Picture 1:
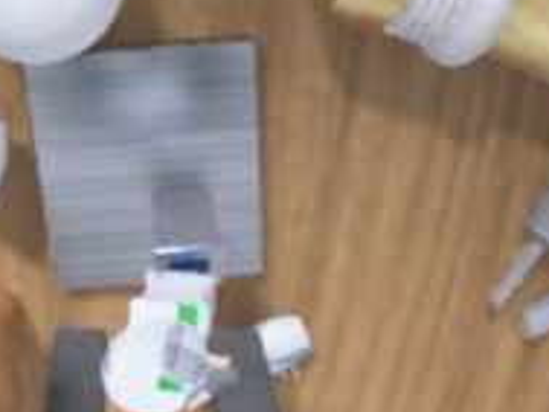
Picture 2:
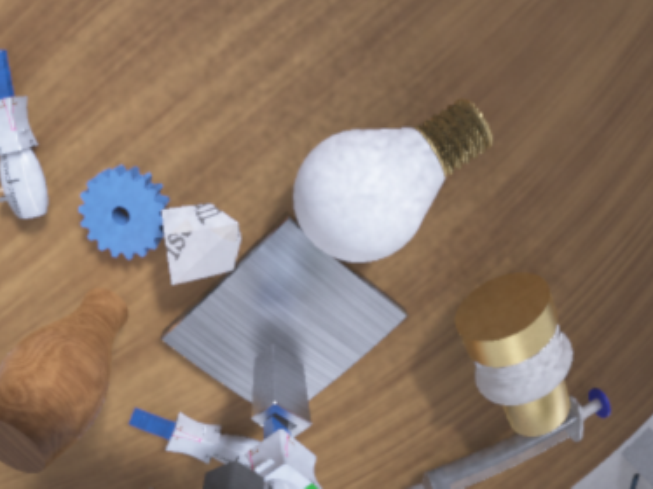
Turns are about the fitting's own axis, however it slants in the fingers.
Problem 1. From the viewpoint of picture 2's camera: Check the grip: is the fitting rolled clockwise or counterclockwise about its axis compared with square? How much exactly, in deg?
1 deg clockwise
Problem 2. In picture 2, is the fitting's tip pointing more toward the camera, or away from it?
away
